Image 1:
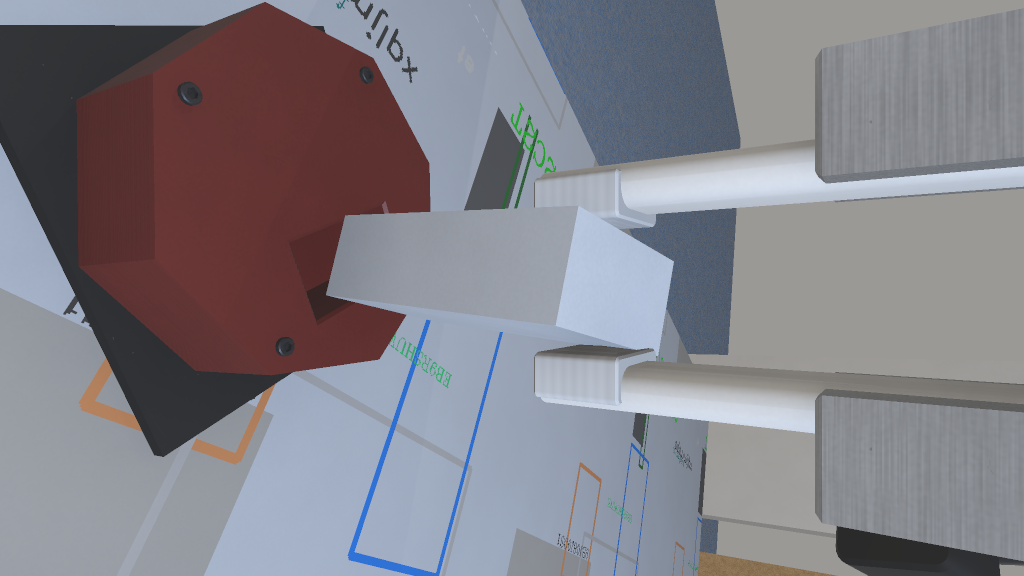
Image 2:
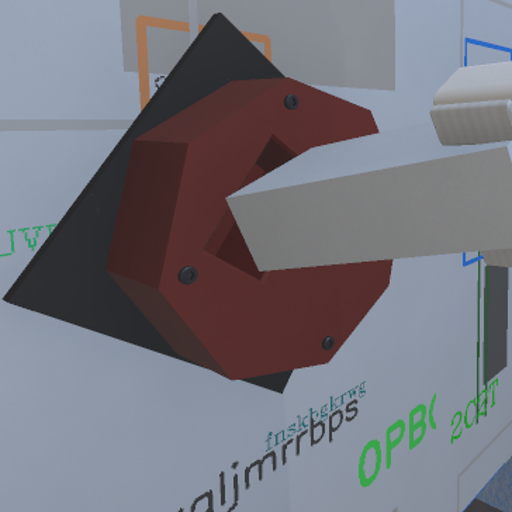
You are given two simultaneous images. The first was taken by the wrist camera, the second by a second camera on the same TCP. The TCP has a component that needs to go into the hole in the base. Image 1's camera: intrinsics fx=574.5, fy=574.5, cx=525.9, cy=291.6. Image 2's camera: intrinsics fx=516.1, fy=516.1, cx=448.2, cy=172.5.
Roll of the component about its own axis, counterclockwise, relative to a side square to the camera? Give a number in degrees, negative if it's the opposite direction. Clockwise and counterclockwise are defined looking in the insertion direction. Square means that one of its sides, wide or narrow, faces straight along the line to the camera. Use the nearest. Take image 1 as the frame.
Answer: -10.7
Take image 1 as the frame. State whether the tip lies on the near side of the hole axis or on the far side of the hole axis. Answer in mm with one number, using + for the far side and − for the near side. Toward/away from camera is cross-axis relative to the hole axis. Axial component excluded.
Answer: 0.7
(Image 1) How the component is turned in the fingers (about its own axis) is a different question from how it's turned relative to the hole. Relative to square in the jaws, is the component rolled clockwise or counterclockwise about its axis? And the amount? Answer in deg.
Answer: Clockwise, 12.8°
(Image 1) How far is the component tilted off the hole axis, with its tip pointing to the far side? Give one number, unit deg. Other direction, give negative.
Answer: 14.1
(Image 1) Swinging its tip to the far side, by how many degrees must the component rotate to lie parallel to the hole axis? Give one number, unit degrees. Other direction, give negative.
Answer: -14.1
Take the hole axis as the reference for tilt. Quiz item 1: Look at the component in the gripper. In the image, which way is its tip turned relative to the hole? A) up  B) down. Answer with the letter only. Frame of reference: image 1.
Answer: A
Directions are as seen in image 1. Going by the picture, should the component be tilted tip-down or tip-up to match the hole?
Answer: tip-down
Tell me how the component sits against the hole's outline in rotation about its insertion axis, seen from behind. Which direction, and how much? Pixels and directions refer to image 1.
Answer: Clockwise, 34.8 degrees
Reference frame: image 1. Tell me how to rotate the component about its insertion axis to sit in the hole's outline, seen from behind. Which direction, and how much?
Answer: Counterclockwise, 34.8 degrees
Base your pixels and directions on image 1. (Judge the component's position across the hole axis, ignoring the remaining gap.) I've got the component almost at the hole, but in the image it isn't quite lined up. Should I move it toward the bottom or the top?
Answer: top
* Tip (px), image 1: (393, 272)
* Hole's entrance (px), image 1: (353, 258)
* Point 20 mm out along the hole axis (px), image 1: (407, 254)
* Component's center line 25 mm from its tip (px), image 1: (452, 276)
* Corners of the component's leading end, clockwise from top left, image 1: (345, 215), (450, 254), (435, 321), (325, 295)
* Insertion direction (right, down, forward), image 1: [-0.88, 0.03, 0.47]
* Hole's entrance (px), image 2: (267, 209)
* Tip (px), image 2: (288, 204)
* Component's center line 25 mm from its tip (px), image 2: (357, 192)
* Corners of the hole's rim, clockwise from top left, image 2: (272, 137), (318, 176), (262, 281), (205, 250)
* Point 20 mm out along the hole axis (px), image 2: (311, 216)
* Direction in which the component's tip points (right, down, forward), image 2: [-0.89, 0.15, 0.43]
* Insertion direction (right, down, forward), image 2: [-0.83, -0.06, 0.56]
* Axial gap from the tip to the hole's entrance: 14.1 mm
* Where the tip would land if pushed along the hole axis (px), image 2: (257, 199)
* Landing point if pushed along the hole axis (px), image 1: (357, 274)
